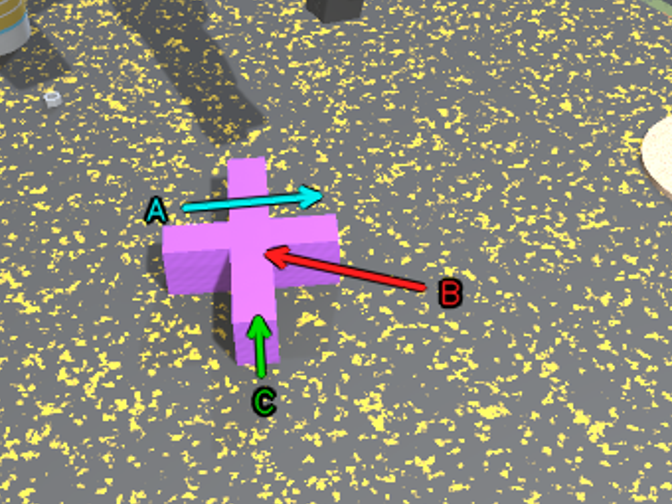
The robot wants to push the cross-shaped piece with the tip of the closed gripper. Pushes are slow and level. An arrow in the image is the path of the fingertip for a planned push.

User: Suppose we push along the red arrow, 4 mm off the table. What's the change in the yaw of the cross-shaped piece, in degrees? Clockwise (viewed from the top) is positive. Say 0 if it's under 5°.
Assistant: -24
